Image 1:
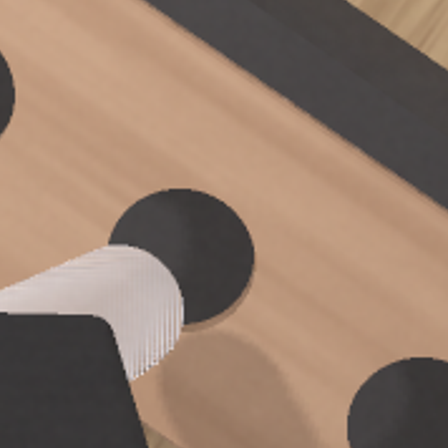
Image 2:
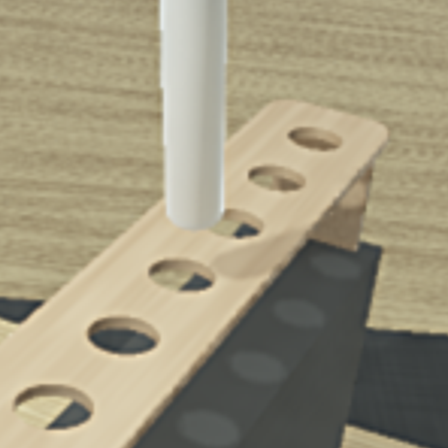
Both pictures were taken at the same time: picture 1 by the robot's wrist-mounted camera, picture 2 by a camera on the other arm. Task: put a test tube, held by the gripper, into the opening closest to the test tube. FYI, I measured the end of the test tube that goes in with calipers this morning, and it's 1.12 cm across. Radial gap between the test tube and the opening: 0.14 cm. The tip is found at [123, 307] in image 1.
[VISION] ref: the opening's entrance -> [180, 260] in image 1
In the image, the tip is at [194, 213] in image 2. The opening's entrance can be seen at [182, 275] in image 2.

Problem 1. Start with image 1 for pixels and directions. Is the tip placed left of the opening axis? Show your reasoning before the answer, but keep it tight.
Tip at [123, 307], opening at [180, 260]
Gap along the axis ≈ 16.3 mm
Pushed straight in, it lands at [125, 258]
Its miss has a component of 55.3 px left
Scale that way ≈ 10.62 px/mm
Offset = 55.3 / 10.62 = 5.2 mm
Final answer: Yes
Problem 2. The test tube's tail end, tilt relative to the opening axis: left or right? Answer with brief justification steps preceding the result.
Tip at [123, 307]
10 mm back along its center line: [95, 323]
If it were straight, that would be at [121, 341]
The difference has a component of 26.2 px left
At about 12.04 px/mm, that's 26.2 / 12.04 = 2.2 mm
Its tail end leans asin(2.2 / 10) = 13° that way, so its tip points right
Final answer: Left
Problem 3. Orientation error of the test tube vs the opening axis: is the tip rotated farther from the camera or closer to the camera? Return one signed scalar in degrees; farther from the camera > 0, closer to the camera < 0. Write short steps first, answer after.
Tip at [123, 307]
10 mm back along its center line: [95, 323]
If it were straight, that would be at [121, 341]
The difference has a component of 17.0 px closer to the camera
At about 11.64 px/mm, that's 17.0 / 11.64 = 1.5 mm
Its tail end leans asin(1.5 / 10) = 9° that way, so its tip points farther from the camera
Final answer: 9
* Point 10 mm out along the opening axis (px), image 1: [182, 290]
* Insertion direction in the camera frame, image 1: [0.13, -0.11, 0.98]
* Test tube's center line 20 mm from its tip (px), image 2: [194, 127]
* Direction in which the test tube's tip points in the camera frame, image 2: [-0.01, 0.60, 0.80]
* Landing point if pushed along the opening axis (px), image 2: [186, 287]
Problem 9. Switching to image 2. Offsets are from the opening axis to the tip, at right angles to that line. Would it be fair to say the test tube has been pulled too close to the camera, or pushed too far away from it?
pulled
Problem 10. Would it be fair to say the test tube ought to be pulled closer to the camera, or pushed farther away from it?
pushed
